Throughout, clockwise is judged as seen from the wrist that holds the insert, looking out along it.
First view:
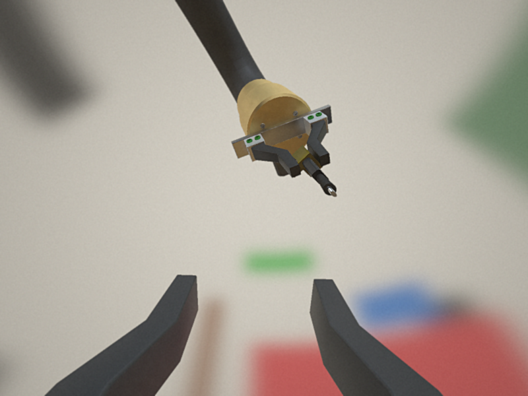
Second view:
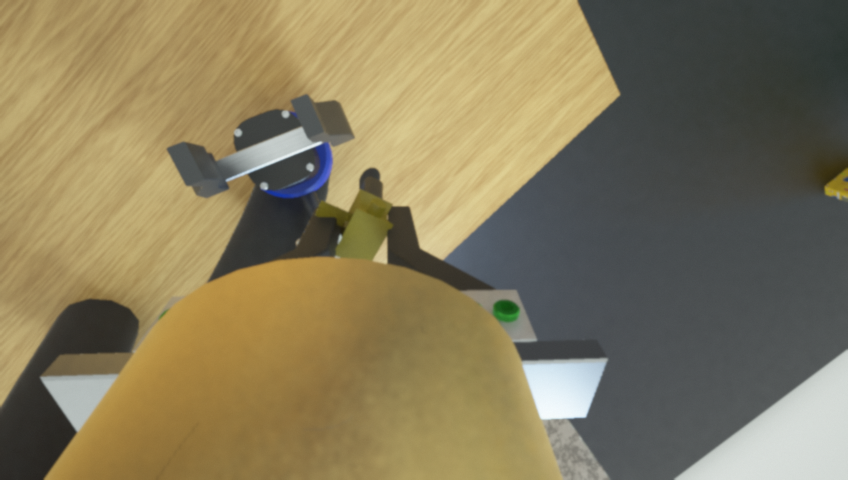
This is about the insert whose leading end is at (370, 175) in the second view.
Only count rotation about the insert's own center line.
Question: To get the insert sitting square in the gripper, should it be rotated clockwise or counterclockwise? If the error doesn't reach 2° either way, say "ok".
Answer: Counterclockwise
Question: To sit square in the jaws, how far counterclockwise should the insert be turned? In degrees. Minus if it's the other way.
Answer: 27.3
